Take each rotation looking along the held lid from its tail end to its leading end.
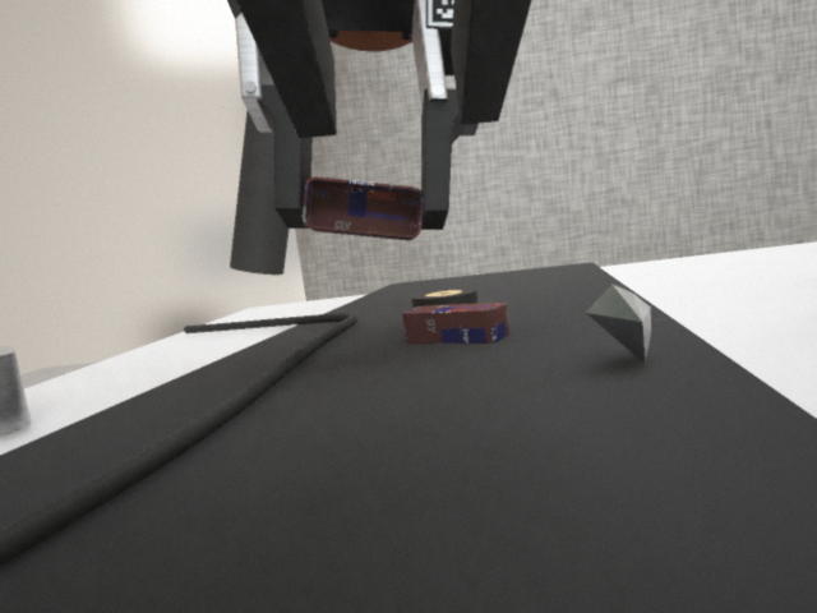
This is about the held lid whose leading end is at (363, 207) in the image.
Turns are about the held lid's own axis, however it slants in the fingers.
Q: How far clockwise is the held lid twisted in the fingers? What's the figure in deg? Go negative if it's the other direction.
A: -5
